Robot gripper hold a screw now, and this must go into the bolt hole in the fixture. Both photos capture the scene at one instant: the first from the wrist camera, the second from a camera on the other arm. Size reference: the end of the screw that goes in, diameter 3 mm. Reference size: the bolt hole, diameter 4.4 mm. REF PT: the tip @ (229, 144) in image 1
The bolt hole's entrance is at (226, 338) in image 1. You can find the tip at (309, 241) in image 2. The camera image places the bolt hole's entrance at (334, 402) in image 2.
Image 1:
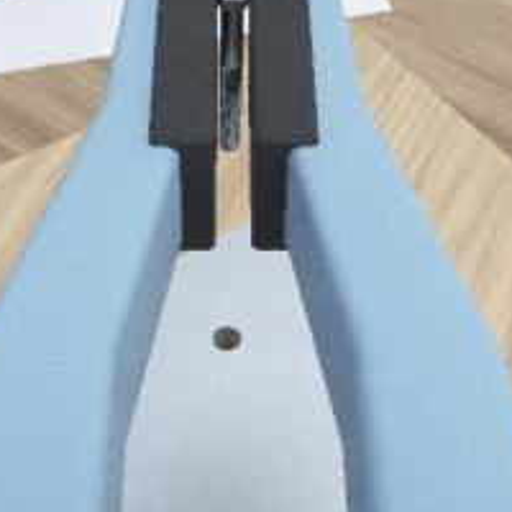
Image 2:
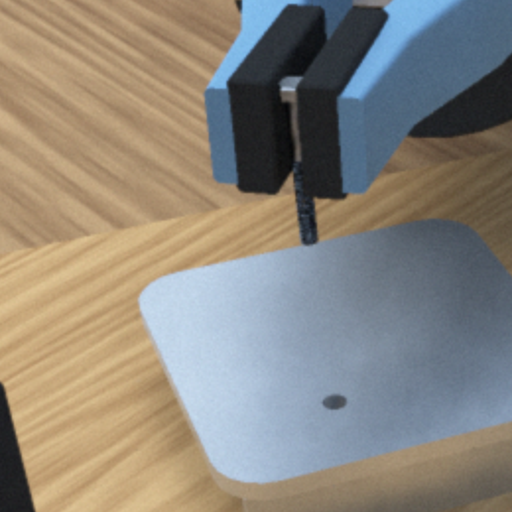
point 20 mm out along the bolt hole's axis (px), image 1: (226, 246)
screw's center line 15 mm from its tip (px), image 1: (231, 59)
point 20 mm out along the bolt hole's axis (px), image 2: (326, 304)
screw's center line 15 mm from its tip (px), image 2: (300, 155)
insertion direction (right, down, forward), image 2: [0.01, 0.78, 0.63]
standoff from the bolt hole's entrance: 34.8 mm
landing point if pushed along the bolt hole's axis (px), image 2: (326, 417)
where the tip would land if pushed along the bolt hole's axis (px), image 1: (229, 313)
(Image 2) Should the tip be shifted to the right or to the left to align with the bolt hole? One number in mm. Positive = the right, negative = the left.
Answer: 1.7
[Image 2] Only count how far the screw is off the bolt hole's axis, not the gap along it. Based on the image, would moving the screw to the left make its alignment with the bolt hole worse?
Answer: Yes
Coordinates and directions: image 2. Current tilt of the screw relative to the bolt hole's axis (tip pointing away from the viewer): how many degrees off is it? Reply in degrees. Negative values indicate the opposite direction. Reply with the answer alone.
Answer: -2
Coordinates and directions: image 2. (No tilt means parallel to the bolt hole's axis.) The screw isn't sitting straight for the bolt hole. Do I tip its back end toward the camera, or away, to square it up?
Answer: Toward
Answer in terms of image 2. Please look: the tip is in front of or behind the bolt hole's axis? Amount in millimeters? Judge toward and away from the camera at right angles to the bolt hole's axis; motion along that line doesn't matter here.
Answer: 4.3 mm in front
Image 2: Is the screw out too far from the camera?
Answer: No
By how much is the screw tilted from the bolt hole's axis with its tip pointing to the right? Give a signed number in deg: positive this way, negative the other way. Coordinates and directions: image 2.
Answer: 0
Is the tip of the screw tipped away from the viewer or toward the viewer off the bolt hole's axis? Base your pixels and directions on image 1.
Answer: away
